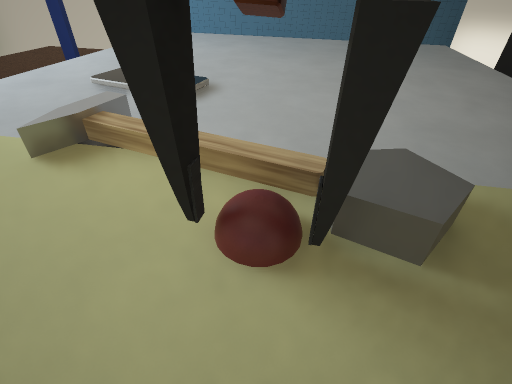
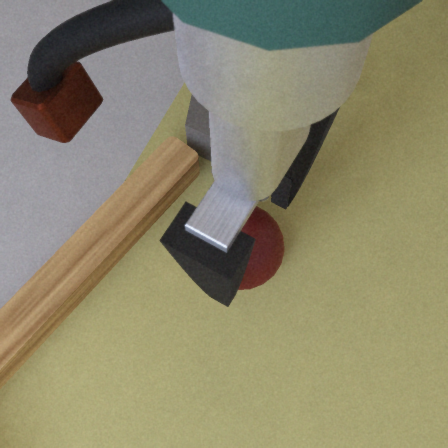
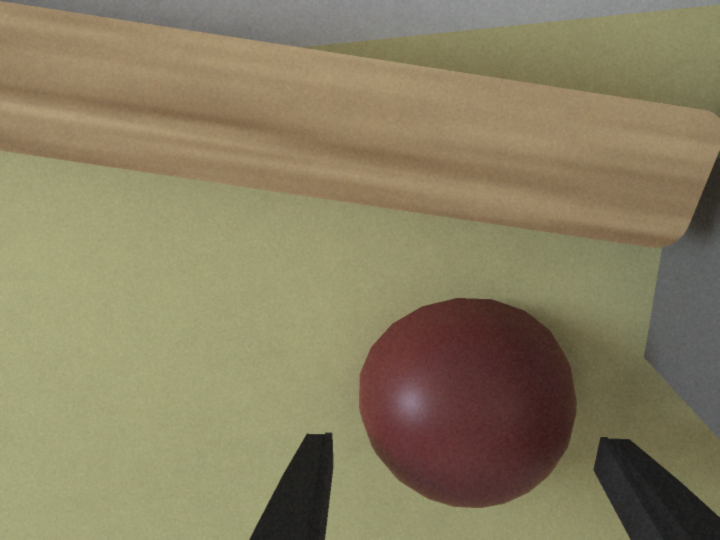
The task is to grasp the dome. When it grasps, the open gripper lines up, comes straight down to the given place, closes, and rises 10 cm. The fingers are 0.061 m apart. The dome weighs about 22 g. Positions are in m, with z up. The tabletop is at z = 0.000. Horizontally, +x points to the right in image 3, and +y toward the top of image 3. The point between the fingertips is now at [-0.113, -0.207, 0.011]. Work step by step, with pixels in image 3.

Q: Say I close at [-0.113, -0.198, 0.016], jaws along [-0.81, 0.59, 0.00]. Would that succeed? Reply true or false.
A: Open fingertips: [358, 363] and [573, 502]
Their height above the table: 0.016 m
Way in: clear.
The fingers overlap it by 0.010 m from their tips.
They meet a corner or a slope.
That's too steep for friction to hold.
Answer: false
